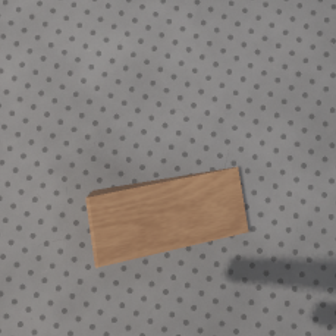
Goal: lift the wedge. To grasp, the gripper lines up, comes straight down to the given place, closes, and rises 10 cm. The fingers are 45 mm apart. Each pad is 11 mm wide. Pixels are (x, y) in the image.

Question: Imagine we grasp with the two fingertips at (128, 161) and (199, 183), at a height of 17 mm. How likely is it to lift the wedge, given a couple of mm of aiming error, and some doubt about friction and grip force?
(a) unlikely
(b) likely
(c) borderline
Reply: a
